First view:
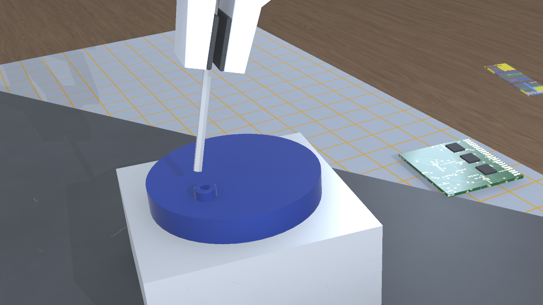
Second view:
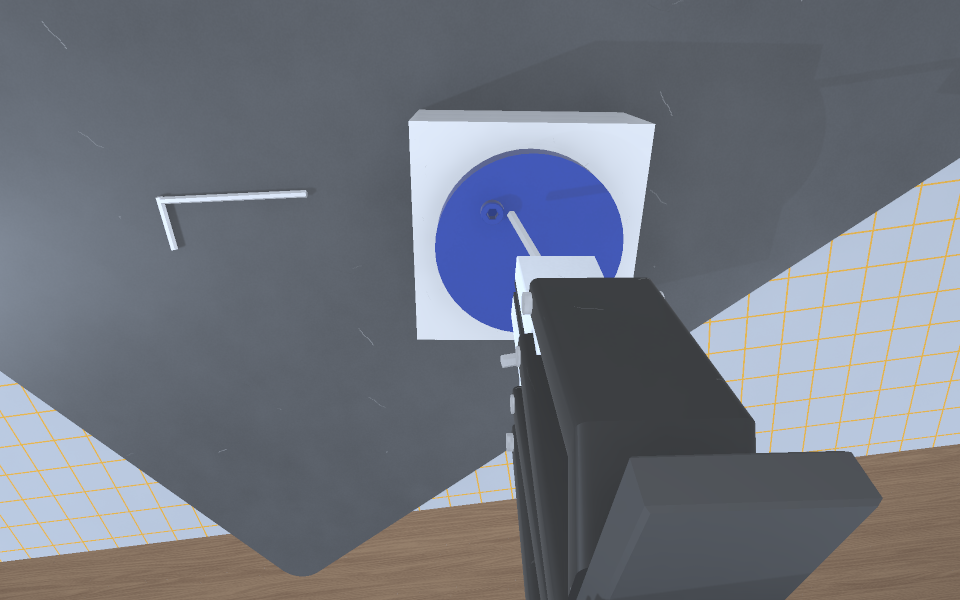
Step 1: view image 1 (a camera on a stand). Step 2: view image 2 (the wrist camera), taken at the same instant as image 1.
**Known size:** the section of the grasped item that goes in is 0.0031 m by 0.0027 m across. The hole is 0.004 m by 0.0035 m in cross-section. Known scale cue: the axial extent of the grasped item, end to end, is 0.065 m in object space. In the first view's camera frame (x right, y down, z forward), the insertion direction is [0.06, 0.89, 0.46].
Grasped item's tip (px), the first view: (197, 171)
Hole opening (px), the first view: (204, 186)
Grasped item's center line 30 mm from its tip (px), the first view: (205, 88)
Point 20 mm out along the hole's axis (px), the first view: (198, 136)
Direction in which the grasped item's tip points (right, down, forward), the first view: [-0.11, 0.98, 0.16]
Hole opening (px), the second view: (492, 214)
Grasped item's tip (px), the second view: (511, 214)
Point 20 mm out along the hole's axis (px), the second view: (495, 232)
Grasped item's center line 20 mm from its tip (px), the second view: (531, 248)
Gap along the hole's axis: 4 mm
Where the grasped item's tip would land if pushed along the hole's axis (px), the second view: (510, 211)
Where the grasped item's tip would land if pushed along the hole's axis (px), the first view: (198, 179)
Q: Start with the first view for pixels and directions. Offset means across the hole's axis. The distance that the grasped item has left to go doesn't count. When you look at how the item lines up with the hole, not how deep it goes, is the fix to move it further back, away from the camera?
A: No
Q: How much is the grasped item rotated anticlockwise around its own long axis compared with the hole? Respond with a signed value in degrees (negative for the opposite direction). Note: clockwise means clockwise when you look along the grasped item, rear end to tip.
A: 0.9
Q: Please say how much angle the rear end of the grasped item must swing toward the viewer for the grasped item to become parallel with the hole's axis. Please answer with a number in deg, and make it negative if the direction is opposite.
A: 16.6
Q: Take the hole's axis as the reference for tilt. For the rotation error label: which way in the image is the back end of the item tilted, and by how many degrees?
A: Right, 12.7°
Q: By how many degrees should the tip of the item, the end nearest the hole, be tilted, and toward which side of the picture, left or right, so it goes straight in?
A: 12.7° to the right
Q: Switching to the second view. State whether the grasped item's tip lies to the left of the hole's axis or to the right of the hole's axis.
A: Right
